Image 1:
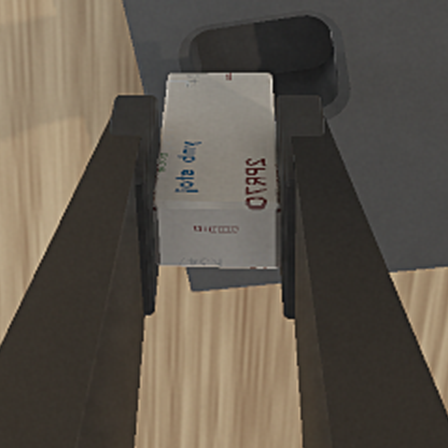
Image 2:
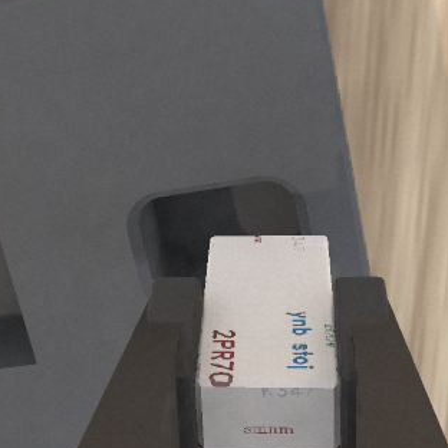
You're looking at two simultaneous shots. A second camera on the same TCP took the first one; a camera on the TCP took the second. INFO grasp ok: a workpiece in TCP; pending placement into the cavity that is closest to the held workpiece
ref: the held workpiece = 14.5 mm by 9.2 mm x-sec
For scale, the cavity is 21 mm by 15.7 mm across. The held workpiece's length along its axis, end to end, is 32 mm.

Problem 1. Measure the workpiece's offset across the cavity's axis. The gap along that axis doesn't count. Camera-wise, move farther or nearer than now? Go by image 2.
Farther

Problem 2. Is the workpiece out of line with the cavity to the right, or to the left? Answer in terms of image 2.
right

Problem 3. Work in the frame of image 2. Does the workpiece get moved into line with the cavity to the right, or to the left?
left

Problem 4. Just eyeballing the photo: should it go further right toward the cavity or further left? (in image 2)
It should go further left.

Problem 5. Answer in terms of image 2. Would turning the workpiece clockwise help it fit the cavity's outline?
No.

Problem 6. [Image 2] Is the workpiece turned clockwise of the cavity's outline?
Yes.
